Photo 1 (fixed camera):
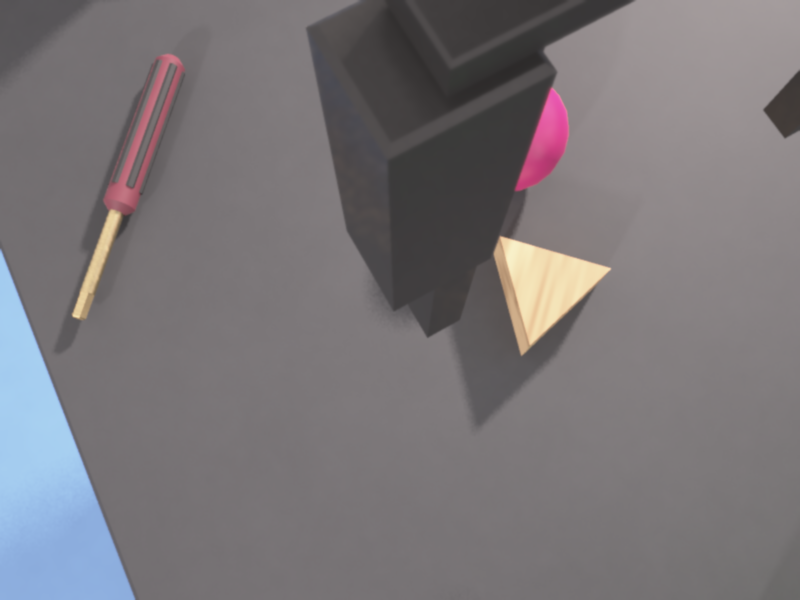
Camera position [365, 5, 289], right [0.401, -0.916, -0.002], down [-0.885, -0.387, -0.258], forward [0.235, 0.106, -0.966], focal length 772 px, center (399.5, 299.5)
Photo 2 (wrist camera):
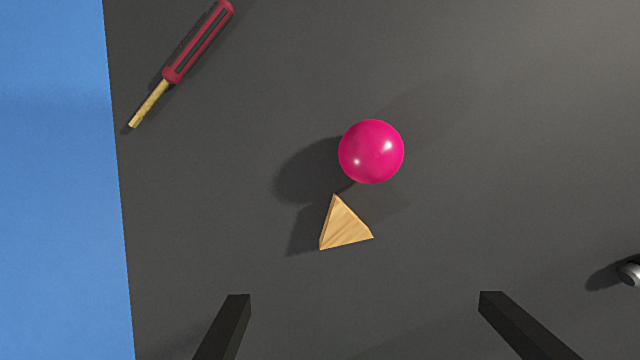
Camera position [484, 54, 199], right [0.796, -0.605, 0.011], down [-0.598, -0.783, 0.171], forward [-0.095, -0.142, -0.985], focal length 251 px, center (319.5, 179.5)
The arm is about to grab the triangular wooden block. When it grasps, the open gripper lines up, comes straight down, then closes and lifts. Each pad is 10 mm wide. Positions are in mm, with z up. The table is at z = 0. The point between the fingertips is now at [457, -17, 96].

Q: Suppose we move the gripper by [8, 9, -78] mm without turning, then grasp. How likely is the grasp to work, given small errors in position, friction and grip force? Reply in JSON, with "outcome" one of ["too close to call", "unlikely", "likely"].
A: {"outcome": "too close to call"}

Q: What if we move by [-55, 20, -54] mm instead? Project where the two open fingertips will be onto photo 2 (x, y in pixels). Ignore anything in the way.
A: [189, 274] and [341, 272]

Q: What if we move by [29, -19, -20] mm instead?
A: [325, 272] and [516, 270]

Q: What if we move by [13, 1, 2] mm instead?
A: [271, 286] and [502, 283]

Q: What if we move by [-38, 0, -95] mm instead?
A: [245, 253] and [367, 251]

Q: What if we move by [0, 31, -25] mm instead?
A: [226, 229] and [417, 227]

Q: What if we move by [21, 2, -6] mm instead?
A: [287, 264] and [505, 261]

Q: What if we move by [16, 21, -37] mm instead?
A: [266, 219] and [440, 217]
